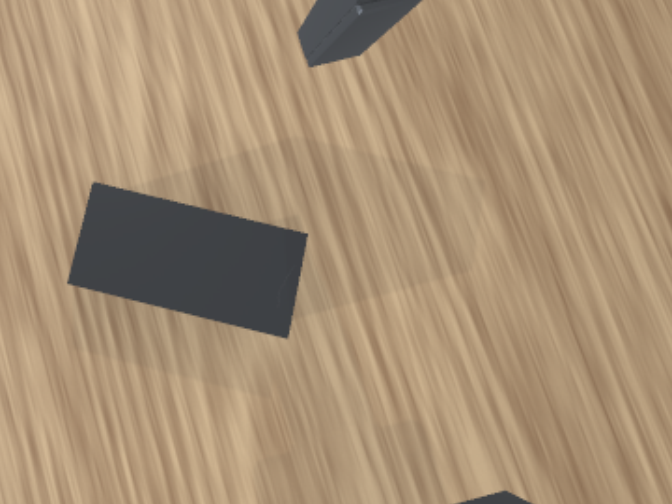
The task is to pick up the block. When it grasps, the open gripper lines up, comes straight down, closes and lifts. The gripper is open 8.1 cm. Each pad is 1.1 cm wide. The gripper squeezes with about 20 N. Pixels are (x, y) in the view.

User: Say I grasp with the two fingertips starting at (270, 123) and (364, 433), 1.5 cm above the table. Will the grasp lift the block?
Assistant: No.
